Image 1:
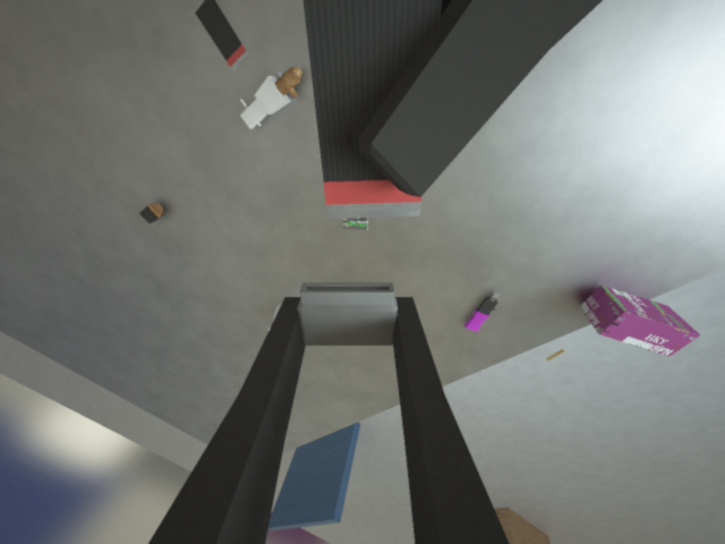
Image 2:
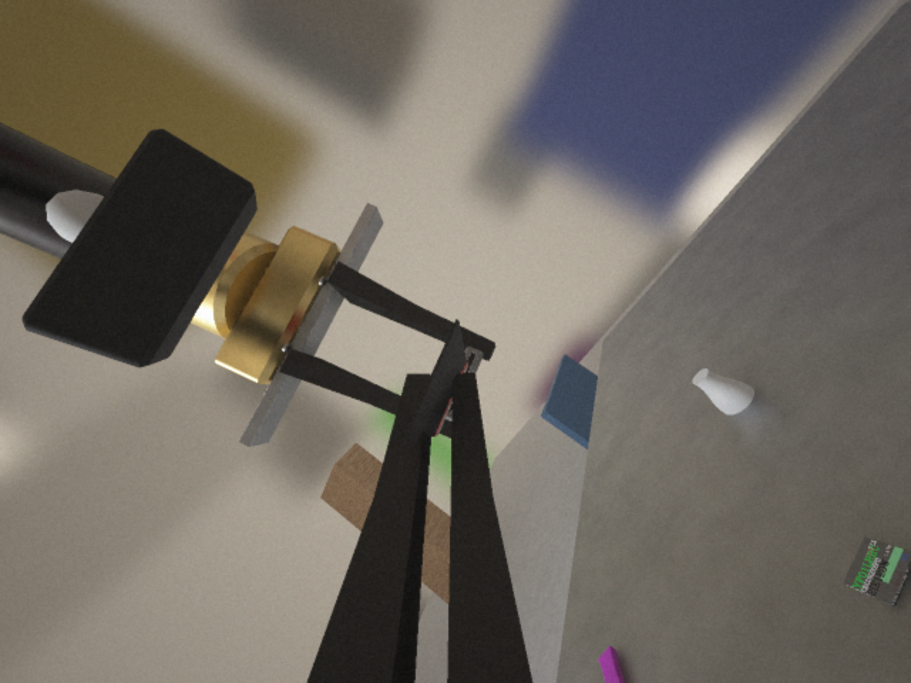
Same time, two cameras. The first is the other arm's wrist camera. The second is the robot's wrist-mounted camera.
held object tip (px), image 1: [373, 216]
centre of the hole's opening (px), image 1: [347, 287]
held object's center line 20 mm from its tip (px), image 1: [373, 136]
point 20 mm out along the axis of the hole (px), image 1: [345, 229]
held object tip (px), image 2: [451, 399]
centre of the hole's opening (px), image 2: [460, 382]
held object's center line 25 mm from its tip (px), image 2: [445, 393]
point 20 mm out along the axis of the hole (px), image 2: [460, 378]
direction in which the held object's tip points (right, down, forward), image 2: [0.06, 0.23, 0.97]
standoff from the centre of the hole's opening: 23.7 mm
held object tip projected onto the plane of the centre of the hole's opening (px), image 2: [453, 400]
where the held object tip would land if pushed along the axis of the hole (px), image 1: [372, 286]
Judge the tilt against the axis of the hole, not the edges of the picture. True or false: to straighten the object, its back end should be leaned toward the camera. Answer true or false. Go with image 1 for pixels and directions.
false
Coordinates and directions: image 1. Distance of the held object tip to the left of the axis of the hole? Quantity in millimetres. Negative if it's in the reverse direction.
-8.0
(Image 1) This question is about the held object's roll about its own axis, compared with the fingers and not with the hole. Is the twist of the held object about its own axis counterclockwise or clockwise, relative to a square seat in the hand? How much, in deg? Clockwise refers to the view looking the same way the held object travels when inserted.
24° clockwise
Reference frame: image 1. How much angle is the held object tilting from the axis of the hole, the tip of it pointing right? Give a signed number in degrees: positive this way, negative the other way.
2
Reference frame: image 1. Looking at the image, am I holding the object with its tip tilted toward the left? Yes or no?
No
